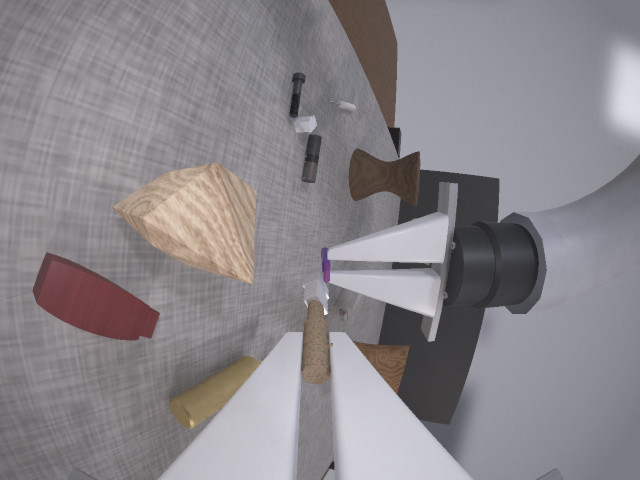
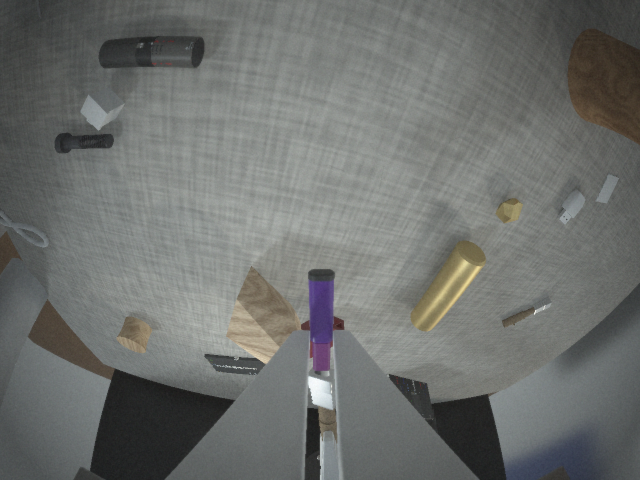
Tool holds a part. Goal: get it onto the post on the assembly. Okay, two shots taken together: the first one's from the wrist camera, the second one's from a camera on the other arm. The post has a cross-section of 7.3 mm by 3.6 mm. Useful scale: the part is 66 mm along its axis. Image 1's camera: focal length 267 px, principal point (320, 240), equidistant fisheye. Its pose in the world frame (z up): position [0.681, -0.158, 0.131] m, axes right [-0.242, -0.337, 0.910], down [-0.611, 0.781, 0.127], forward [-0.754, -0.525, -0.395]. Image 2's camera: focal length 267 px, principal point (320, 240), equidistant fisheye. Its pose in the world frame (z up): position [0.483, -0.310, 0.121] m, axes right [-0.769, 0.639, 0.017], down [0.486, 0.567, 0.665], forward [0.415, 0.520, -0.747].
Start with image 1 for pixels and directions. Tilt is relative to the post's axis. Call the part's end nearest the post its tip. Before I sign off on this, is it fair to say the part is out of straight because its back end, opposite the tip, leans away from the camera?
Yes
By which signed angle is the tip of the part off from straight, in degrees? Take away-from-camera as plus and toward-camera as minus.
-4°
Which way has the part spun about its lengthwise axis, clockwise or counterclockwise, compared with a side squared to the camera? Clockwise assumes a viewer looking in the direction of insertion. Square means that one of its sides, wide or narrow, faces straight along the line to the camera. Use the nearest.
Counterclockwise
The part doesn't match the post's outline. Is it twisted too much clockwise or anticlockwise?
anticlockwise
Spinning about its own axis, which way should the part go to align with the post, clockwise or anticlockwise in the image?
It should go clockwise.
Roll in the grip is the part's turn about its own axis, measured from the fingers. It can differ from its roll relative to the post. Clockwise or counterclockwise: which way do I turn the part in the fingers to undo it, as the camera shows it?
clockwise
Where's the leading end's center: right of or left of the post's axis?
Left
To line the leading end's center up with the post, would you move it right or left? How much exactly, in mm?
Right, 6.1 mm
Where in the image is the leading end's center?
(316, 283)
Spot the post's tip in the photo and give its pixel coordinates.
(326, 277)
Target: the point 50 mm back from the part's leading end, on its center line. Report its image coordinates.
(315, 344)
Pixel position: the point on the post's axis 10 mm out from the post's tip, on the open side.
(327, 284)
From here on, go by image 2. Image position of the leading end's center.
(322, 372)
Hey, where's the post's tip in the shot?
(321, 369)
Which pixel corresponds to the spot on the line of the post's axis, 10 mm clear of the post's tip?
(321, 384)
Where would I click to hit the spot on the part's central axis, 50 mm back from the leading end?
(328, 428)
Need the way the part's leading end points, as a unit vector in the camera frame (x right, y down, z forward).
[-0.08, -0.96, -0.28]
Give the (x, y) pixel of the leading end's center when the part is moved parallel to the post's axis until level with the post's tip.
(322, 360)
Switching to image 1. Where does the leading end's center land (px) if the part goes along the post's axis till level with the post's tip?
(316, 277)
